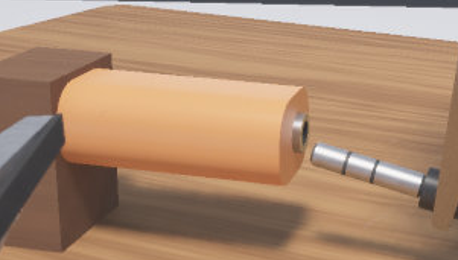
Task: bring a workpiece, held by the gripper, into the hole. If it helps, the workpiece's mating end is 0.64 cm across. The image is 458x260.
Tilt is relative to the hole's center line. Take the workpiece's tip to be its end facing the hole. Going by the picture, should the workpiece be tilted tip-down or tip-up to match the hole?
tip-down
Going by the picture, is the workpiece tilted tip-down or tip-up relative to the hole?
tip-up
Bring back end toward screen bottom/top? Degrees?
Toward screen top, 11°
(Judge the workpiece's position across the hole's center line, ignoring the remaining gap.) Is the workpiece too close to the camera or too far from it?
Too close
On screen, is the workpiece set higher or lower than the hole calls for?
lower
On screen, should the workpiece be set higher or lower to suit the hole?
higher
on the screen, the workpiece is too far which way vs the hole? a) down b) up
a
